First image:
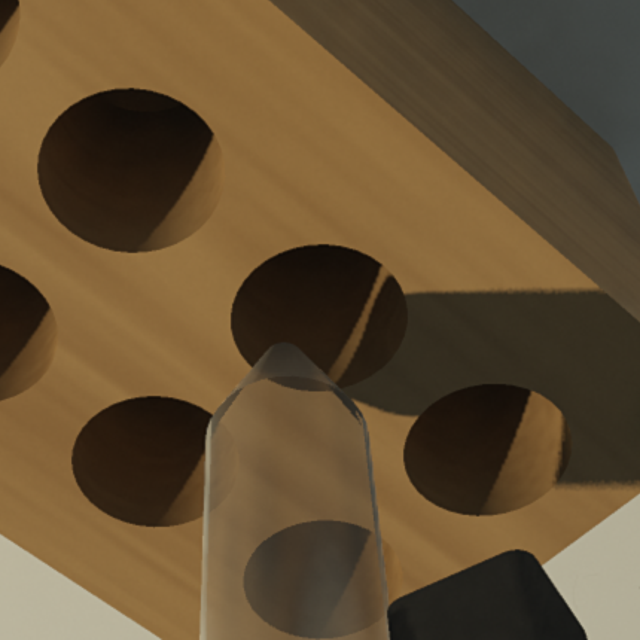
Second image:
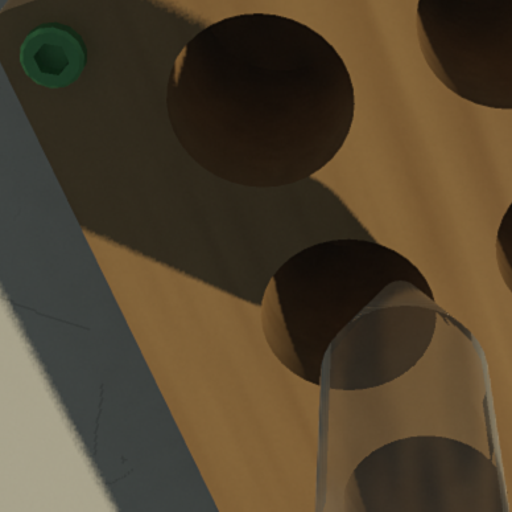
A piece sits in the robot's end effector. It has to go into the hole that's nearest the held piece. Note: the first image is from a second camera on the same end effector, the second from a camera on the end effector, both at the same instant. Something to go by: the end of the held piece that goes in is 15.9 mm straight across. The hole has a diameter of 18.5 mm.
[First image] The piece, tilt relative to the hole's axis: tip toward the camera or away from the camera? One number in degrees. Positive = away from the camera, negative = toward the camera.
+1
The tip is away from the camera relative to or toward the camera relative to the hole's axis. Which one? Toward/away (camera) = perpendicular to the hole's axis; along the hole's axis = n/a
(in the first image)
Away
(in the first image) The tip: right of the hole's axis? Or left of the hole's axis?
Left
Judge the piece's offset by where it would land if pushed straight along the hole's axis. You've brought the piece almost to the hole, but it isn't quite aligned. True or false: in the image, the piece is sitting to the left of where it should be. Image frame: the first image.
True
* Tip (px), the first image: [283, 358]
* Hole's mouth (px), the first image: [319, 319]
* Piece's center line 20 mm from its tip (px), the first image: [289, 480]
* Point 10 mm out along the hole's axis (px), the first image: [324, 377]
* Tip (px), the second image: [400, 297]
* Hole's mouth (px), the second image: [348, 316]
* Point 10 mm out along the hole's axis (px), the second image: [347, 370]
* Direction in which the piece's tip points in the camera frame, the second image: [0.01, -0.42, 0.91]
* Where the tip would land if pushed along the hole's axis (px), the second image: [400, 296]
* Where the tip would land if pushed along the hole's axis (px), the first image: [283, 357]
